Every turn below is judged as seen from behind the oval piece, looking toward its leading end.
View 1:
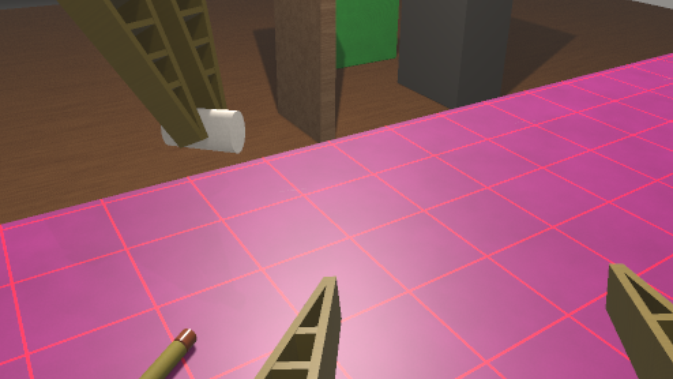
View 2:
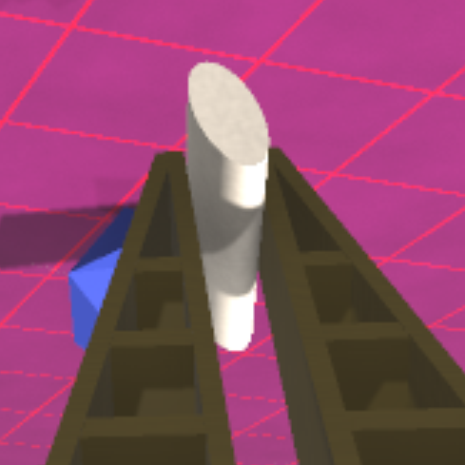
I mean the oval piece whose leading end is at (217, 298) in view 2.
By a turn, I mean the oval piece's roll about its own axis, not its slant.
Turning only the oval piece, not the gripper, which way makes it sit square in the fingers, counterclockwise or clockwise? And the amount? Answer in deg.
Clockwise, 15°
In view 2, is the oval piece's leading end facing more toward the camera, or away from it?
Away
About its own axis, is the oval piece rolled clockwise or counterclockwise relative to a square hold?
Counterclockwise
